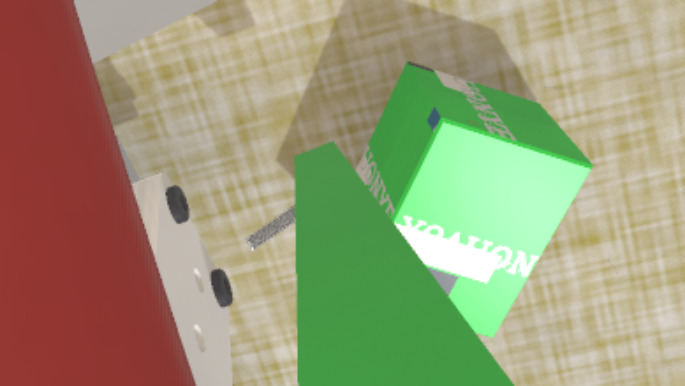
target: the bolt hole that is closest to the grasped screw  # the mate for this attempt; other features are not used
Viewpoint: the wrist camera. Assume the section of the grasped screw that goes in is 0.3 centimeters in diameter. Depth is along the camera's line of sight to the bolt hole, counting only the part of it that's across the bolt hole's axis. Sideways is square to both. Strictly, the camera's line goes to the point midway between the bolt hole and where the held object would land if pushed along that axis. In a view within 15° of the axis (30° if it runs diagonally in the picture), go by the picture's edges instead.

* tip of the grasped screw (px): (249, 244)
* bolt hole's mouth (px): (199, 280)
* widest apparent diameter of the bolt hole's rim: 26 px
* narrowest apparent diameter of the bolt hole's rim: 6 px
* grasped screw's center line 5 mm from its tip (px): (271, 229)
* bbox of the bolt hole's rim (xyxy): [194, 268, 203, 293]
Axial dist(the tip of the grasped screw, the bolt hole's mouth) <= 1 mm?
no
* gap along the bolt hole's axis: 11.0 mm
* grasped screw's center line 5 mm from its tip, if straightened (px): (274, 235)
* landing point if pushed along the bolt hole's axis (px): (194, 263)
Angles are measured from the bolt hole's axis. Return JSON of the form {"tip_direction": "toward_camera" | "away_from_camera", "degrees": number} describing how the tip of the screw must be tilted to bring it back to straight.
{"tip_direction": "away_from_camera", "degrees": 12}
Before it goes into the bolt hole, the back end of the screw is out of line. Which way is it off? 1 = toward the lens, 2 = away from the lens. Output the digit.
2
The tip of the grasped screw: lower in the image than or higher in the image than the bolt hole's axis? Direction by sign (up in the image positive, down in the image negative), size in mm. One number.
3.0
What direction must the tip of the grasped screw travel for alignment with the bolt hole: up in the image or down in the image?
down
